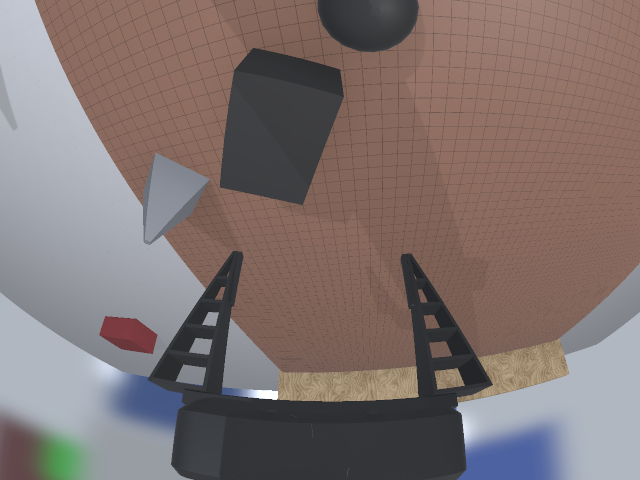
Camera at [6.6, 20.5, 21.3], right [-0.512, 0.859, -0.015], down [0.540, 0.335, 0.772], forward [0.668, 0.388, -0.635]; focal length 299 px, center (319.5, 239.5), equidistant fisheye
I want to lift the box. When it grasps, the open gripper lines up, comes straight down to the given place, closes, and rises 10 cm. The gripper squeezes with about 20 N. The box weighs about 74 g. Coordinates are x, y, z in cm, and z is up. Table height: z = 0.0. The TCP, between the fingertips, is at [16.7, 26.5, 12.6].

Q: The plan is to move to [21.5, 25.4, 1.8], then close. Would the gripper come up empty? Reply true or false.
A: true

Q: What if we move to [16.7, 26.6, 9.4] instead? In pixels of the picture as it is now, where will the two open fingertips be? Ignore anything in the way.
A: [254, 210] and [393, 212]

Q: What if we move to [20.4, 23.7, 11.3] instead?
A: [185, 253] and [315, 256]

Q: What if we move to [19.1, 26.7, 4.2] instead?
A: [255, 181] and [361, 182]

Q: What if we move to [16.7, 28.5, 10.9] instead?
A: [281, 241] and [421, 243]

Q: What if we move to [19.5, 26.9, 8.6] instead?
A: [245, 229] and [366, 230]

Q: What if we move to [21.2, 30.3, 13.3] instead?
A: [274, 317] and [396, 317]

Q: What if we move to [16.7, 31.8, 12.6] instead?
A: [332, 283] and [461, 282]

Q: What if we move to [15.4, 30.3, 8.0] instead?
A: [322, 202] and [445, 206]
